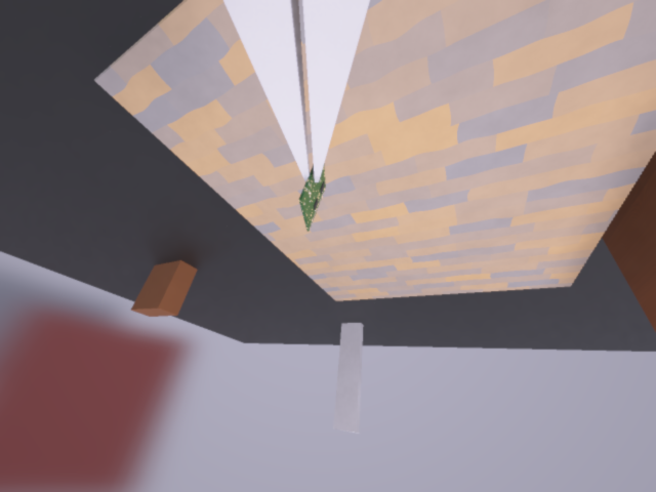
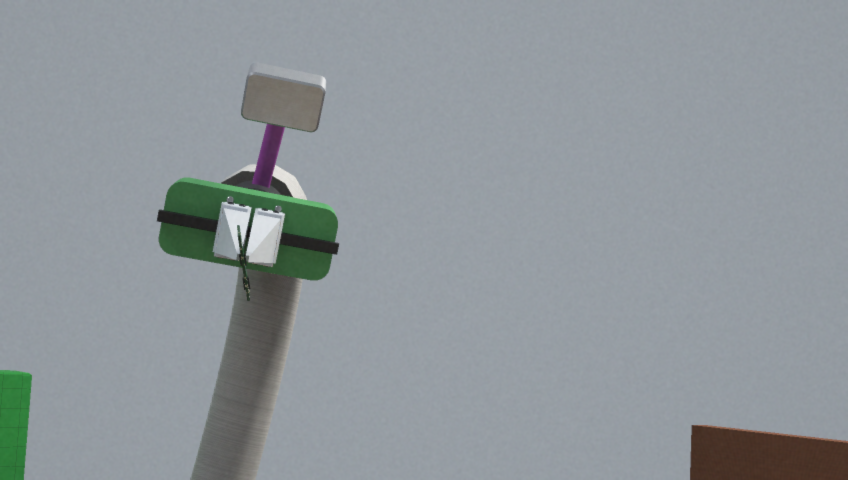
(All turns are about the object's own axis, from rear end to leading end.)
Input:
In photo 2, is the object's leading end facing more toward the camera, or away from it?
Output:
Toward

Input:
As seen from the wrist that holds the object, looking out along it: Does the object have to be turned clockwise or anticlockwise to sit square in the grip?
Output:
Anticlockwise

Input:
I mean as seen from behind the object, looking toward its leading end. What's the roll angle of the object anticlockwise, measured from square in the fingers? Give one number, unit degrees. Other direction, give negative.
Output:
-19

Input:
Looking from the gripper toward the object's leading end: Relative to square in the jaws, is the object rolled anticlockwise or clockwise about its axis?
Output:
Clockwise
